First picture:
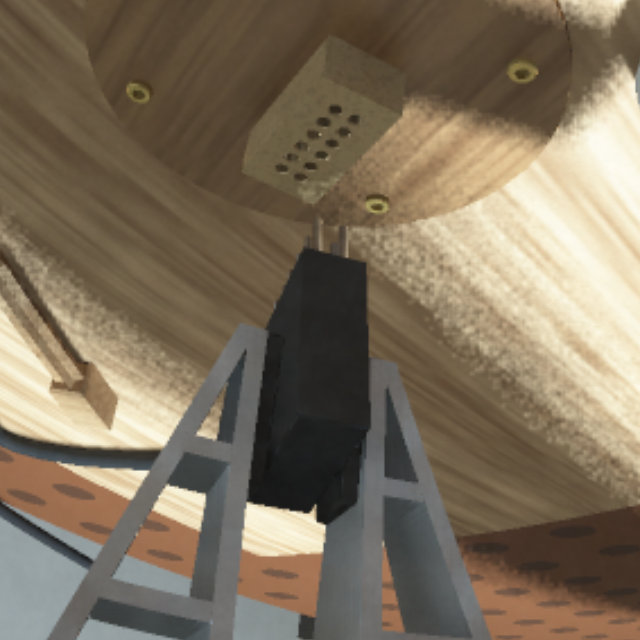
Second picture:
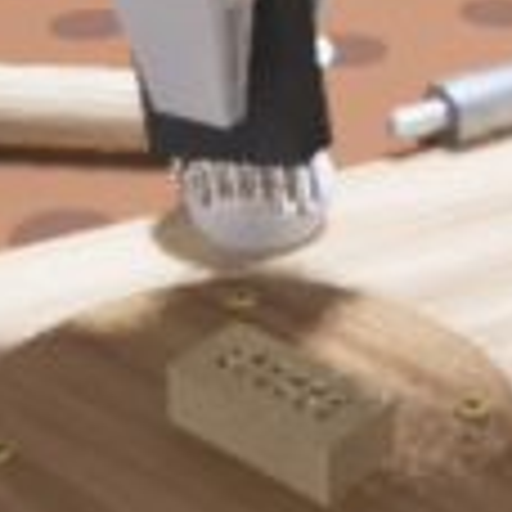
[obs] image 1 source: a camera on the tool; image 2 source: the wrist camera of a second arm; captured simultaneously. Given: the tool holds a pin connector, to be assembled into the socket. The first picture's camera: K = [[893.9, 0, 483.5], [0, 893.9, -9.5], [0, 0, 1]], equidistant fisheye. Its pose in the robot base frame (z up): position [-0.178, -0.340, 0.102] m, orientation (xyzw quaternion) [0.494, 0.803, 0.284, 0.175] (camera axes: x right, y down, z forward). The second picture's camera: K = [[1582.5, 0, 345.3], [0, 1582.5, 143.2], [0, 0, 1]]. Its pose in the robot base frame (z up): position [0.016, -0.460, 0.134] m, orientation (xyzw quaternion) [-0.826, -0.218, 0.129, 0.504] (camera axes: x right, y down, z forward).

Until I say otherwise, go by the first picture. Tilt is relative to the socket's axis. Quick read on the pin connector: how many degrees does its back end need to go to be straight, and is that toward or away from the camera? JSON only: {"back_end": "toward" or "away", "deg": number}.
{"back_end": "away", "deg": 10}
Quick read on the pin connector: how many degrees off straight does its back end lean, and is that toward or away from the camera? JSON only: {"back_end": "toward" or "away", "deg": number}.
{"back_end": "toward", "deg": 10}
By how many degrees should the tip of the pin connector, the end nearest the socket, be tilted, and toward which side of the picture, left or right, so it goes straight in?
4° to the right
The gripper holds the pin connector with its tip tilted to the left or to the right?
The tip is tilted to the left.
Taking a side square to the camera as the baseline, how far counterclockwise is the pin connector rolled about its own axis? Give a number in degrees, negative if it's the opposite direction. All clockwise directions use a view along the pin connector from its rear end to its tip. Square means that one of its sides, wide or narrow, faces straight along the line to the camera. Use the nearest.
-16
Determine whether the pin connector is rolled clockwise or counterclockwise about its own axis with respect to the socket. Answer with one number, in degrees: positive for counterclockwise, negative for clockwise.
11
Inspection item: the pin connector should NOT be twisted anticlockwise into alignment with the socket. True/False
True
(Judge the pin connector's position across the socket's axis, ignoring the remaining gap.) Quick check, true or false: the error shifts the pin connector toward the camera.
True
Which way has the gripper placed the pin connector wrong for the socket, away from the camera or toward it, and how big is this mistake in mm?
Toward the camera, 4.2 mm.
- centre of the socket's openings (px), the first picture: (317, 145)
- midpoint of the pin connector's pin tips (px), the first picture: (309, 267)
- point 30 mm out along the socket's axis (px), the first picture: (290, 312)
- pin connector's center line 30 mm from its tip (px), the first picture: (303, 461)
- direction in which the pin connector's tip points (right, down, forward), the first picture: [-0.11, -0.51, 0.86]
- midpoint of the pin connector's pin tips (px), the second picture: (250, 203)
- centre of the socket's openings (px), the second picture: (280, 380)
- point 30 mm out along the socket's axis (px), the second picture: (277, 178)
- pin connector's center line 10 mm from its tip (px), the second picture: (237, 128)
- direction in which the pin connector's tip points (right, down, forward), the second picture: [0.13, 0.93, 0.35]
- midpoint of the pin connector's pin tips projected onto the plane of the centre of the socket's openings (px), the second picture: (253, 368)
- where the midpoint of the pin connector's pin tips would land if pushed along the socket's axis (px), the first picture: (331, 130)
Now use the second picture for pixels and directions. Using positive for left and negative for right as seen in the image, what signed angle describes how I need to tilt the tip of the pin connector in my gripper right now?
8°
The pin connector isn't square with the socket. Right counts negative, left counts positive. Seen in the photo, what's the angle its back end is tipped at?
8°
